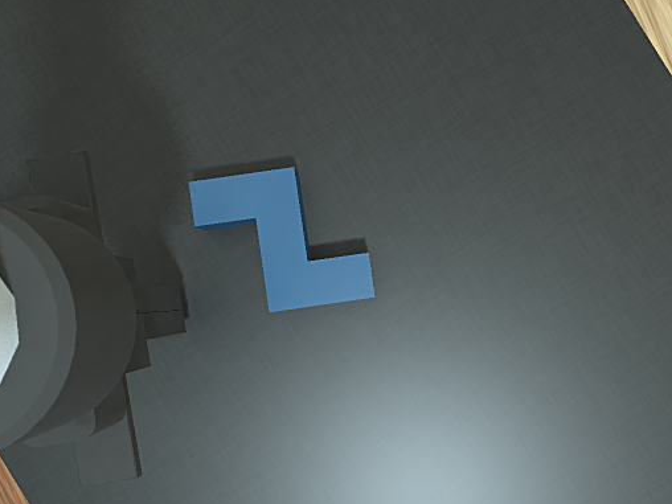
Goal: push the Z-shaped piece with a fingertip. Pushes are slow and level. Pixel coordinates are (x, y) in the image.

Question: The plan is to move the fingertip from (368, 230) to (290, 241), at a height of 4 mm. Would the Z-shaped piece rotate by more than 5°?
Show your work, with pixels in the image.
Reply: In the image, it goes mostly left.
The center of mass is at (284, 241).
The push's line passes through the center of mass.
Pushing left, through the center of mass, slides it with almost no turn.
Answer: No
